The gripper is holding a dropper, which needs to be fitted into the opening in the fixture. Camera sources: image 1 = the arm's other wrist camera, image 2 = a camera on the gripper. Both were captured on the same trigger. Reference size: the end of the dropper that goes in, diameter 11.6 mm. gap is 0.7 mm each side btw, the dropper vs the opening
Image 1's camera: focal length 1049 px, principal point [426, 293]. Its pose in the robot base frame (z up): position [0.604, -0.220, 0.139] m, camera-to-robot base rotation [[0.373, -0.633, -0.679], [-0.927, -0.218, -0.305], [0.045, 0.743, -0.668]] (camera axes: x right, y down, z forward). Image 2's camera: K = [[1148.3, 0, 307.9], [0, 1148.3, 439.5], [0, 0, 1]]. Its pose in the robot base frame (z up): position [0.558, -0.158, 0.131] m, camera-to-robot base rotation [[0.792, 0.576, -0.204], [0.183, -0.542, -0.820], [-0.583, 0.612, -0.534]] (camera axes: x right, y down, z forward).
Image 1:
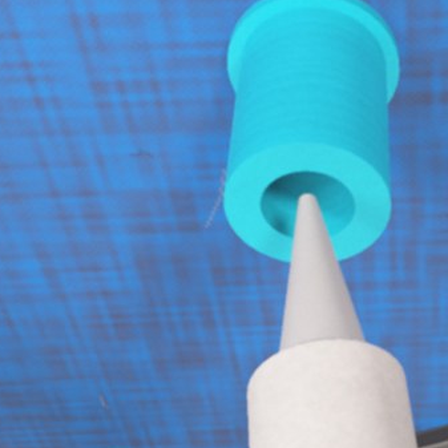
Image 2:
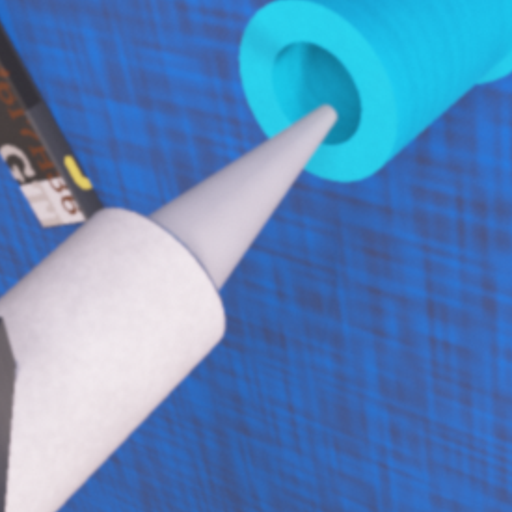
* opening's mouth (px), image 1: [307, 206]
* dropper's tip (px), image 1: [307, 200]
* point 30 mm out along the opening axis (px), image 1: [300, 382]
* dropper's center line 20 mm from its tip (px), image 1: [319, 314]
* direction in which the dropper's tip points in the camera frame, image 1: [-0.15, -0.74, 0.65]
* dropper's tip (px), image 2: [328, 113]
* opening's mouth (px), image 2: [315, 94]
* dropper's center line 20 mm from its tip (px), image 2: [222, 216]
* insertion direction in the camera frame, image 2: [0.58, -0.61, 0.53]
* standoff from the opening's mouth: 2.7 mm
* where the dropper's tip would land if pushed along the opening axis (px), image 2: [341, 103]
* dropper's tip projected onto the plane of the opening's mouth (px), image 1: [308, 186]
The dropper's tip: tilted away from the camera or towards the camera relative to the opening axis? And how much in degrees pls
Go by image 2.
4° towards
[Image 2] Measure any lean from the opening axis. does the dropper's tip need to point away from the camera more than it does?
yes
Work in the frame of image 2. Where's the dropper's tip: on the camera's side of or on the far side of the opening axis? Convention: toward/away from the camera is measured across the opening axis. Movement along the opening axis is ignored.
camera's side
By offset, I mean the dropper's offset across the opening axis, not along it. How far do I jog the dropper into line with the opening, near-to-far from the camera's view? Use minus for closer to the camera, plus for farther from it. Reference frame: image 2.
+2.6 mm
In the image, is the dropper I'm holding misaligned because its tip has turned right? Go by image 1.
No
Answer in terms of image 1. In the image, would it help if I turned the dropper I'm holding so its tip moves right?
Yes
